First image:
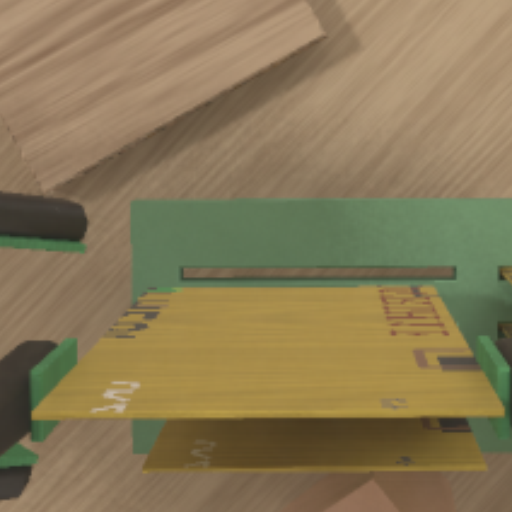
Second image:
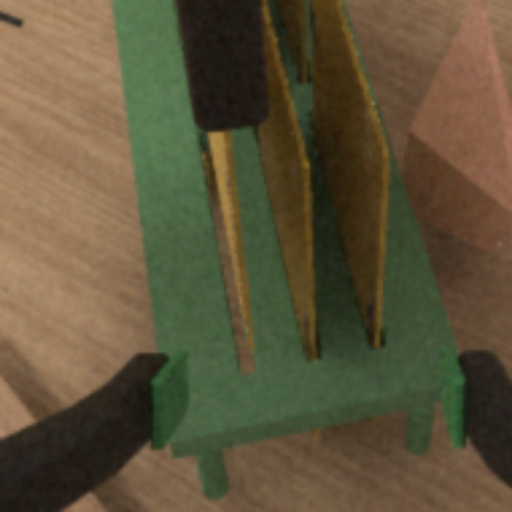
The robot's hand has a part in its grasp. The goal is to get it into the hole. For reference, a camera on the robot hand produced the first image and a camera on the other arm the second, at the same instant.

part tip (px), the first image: [291, 289]
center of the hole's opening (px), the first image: [317, 274]
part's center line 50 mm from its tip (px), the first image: [281, 346]
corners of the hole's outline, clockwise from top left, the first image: [179, 268], [456, 267], [456, 280], [179, 282]
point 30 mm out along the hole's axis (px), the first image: [315, 300]
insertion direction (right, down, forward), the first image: [-0.01, -0.01, 1.00]
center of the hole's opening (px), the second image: [224, 241]
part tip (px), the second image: [226, 218]
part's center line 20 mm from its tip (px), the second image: [217, 144]
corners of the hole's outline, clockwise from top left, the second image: [197, 131], [210, 129], [257, 370], [241, 373]
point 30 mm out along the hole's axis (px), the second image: [210, 138]
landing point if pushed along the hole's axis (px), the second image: [232, 261]
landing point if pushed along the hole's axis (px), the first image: [293, 278]
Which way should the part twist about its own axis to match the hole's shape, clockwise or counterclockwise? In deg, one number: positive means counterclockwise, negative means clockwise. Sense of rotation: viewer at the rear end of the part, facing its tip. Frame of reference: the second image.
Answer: 0
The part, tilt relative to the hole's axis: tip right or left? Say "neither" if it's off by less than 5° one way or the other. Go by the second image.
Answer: neither
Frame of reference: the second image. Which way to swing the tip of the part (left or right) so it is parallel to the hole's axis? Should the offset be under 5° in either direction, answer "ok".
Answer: ok
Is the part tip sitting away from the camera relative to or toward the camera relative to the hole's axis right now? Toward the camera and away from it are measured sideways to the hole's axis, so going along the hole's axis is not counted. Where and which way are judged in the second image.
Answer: toward
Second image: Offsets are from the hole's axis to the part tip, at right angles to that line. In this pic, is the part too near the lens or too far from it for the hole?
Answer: Too near
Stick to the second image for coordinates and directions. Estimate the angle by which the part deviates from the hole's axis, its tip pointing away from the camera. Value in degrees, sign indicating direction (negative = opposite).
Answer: 0
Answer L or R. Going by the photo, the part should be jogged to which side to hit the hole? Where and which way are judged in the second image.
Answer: L
